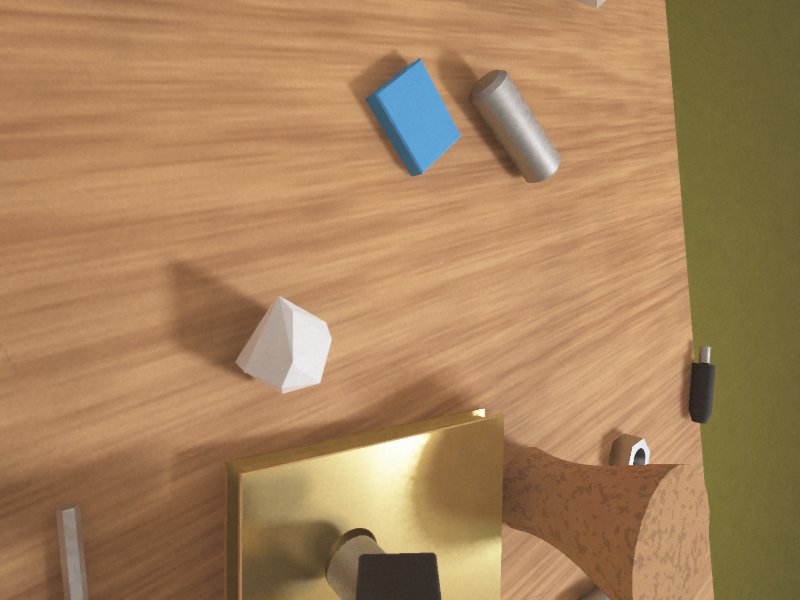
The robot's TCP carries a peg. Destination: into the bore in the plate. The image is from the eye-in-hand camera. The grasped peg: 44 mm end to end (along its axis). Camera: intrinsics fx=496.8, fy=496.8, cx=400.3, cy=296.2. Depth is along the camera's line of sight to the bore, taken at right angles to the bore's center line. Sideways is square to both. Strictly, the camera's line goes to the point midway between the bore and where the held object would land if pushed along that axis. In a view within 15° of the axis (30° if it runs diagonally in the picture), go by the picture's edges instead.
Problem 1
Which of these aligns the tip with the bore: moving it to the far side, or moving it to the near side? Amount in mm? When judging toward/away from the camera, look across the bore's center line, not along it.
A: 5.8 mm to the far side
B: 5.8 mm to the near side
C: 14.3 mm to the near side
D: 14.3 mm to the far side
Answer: A

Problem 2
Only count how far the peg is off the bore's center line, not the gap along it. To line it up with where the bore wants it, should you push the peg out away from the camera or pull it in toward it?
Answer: Push out

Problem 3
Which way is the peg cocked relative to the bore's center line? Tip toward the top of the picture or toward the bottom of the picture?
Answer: up

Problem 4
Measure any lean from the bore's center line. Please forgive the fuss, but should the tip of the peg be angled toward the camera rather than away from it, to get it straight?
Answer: No

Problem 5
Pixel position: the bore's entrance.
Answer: (352, 559)

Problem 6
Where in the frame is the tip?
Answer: (348, 558)

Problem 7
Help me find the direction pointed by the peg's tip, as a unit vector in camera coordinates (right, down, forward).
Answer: [-0.63, -0.23, 0.74]

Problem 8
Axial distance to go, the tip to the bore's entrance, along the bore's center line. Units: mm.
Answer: 4.5 mm

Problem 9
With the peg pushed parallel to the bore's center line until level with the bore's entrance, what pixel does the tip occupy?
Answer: (339, 550)
